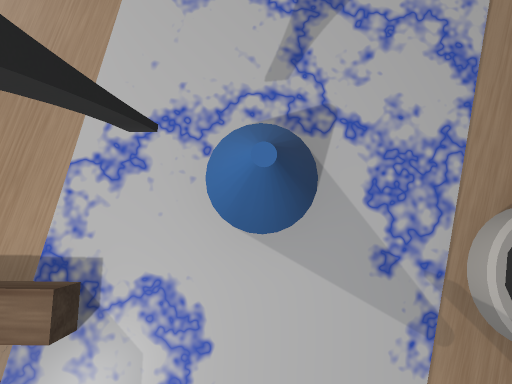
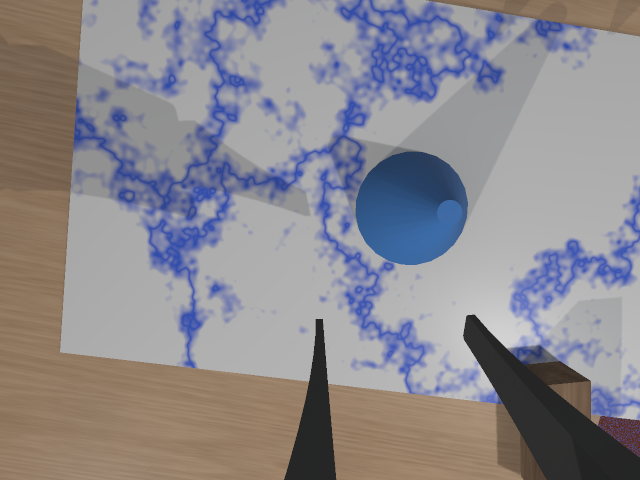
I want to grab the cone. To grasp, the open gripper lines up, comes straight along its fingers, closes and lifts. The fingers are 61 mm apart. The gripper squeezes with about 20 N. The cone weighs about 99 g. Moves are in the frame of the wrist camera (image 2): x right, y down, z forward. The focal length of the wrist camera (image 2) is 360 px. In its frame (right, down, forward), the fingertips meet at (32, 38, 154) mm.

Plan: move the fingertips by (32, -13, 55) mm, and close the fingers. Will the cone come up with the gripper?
No.

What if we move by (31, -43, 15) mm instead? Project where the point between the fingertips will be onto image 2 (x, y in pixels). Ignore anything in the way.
(453, 229)
